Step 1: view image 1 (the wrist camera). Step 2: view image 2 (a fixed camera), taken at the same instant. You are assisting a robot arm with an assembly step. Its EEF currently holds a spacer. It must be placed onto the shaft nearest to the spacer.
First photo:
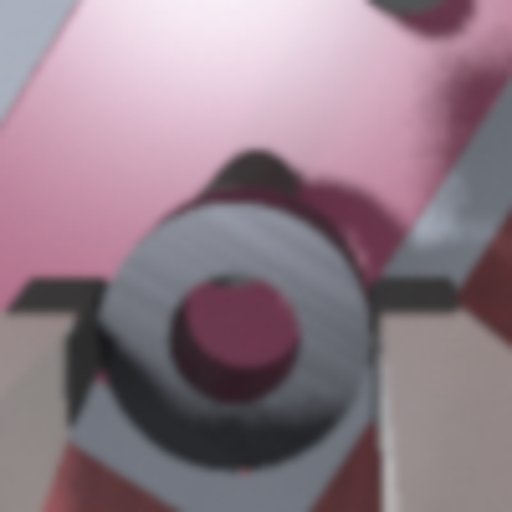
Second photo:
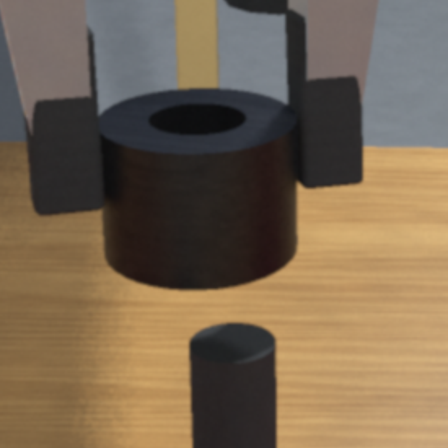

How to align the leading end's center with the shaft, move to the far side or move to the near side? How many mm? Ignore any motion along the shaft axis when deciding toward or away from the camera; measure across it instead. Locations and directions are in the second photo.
5.7 mm to the near side
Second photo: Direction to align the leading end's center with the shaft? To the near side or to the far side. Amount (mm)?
5.7 mm to the near side
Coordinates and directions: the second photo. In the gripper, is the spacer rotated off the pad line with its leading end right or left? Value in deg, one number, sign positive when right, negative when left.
0
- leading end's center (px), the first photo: (246, 307)
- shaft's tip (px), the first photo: (228, 235)
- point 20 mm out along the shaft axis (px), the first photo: (213, 259)
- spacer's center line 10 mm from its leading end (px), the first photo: (240, 323)
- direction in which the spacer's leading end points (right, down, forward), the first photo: [0.00, -0.10, 0.99]
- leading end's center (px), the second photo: (201, 249)
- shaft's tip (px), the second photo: (232, 342)
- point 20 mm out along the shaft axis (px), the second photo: (230, 209)
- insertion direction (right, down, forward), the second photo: [-0.03, 0.94, 0.35]
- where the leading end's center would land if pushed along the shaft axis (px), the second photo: (203, 324)
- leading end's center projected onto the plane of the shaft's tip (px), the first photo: (252, 290)
